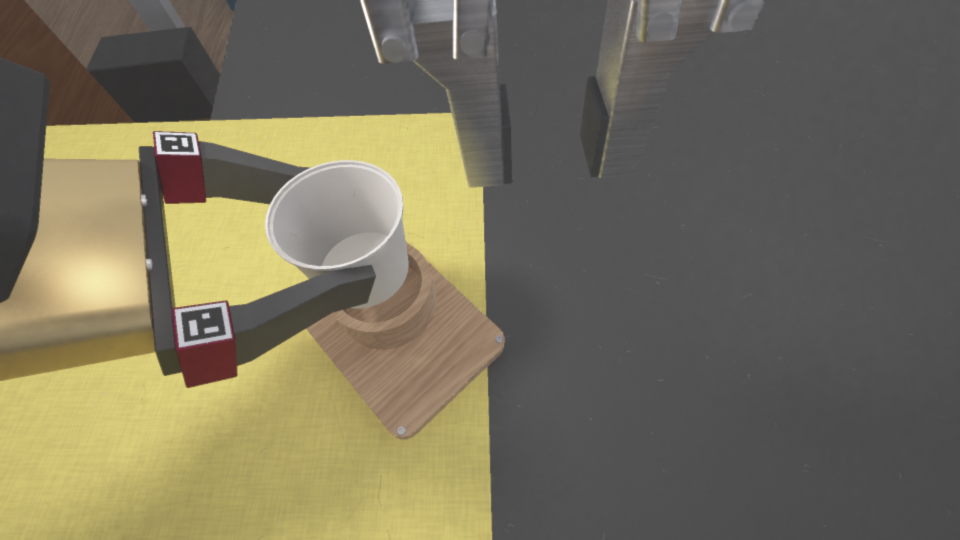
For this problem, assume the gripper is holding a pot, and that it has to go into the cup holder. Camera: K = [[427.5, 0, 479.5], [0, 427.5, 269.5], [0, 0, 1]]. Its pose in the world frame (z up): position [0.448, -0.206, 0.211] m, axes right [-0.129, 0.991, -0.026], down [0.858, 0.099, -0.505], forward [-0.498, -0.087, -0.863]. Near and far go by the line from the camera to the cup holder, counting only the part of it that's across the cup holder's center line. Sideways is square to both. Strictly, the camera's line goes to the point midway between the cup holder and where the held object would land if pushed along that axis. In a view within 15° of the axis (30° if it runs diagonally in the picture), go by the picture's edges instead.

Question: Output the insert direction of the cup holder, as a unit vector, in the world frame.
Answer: [0.00, 0.00, -1.00]

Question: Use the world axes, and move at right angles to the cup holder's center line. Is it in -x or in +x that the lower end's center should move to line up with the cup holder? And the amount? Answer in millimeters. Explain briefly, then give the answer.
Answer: Move right ≈ 3.8 mm, along [-0.60, 0.80, 0.00]
Move away from the camera ≈ -1.0 mm, along [-0.80, -0.60, 0.00]
x: 3.8 × -0.6 + -1.0 × -0.8 = -1.5 mm
So: -x, 1.5 mm

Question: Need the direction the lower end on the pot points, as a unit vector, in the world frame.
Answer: [0.00, 0.00, -1.00]

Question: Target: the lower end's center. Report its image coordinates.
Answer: (364, 268)

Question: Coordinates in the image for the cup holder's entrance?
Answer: (378, 282)

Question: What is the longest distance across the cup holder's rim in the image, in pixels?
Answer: 89 px

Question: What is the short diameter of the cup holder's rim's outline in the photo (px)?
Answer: 73 px

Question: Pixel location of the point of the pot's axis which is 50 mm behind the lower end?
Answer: (336, 214)

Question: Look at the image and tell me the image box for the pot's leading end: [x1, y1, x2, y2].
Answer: [319, 232, 408, 308]

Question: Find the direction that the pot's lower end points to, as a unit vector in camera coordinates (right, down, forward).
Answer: [0.03, 0.50, 0.86]

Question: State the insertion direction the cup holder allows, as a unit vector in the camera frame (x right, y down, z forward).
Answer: [0.03, 0.50, 0.86]

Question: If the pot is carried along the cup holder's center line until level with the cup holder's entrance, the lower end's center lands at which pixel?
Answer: (372, 284)
